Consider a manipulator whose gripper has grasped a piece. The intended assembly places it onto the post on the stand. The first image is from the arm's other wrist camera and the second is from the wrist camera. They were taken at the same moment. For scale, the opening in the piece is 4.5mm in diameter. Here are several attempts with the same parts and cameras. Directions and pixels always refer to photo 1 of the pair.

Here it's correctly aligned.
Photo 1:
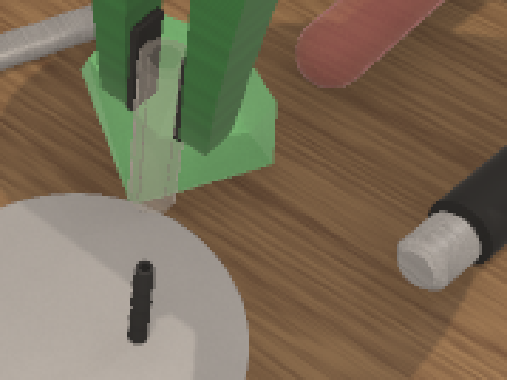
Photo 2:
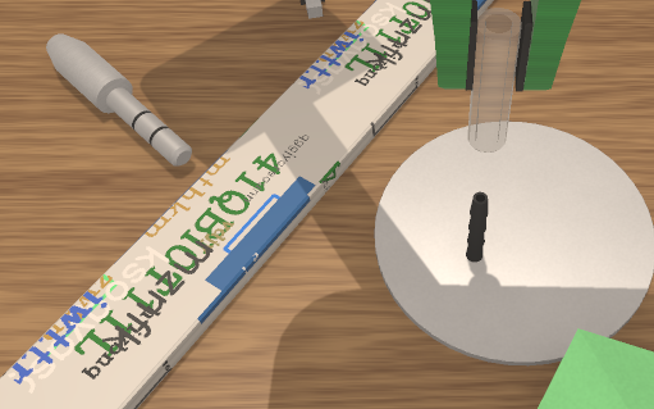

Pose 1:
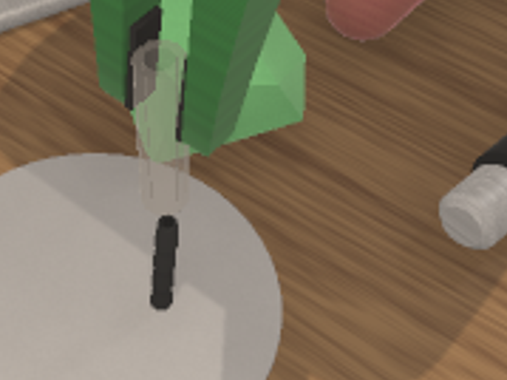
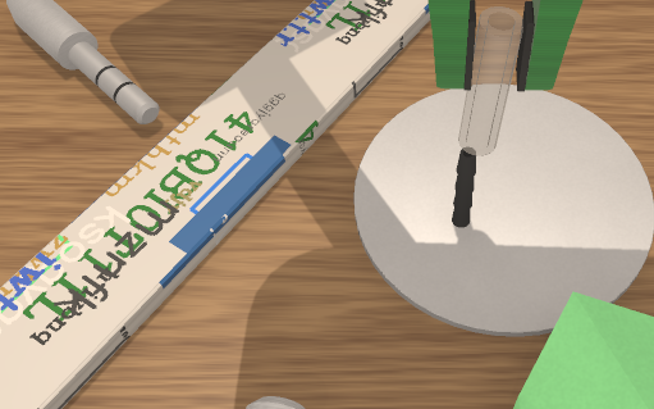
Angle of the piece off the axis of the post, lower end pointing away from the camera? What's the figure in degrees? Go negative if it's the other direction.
0
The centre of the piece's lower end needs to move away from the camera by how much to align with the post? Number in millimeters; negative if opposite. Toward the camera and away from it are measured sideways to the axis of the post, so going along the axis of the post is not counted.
-1
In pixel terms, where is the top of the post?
x=167, y=222

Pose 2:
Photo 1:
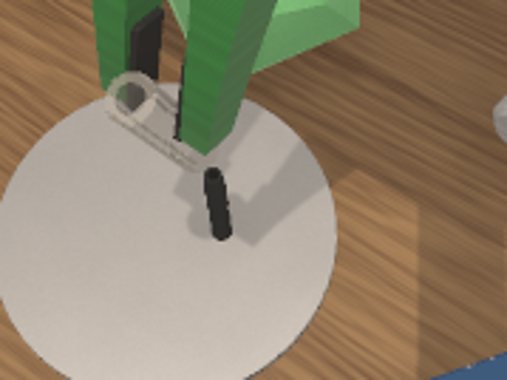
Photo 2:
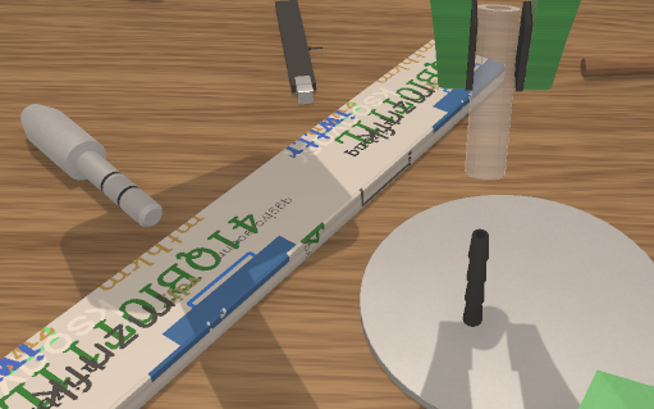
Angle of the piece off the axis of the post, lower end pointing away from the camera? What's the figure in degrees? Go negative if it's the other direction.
+12
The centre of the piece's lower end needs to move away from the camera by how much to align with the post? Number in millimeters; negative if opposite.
+2
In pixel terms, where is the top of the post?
x=213, y=174

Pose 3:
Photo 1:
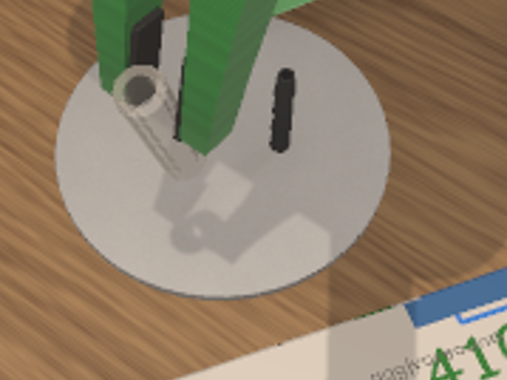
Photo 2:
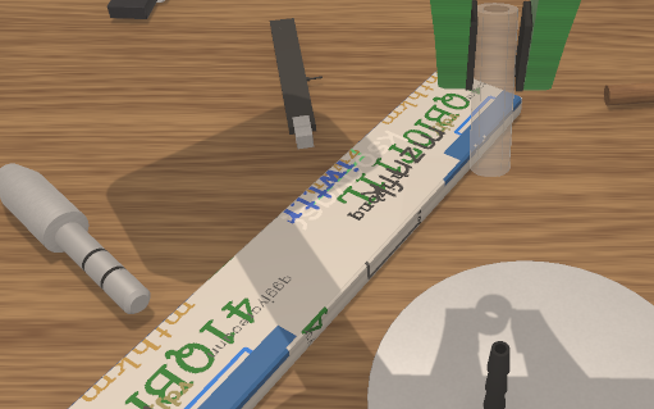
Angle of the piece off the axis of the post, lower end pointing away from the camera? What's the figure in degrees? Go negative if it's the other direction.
+13
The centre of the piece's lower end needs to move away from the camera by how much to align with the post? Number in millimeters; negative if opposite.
+26
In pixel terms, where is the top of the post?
x=286, y=75
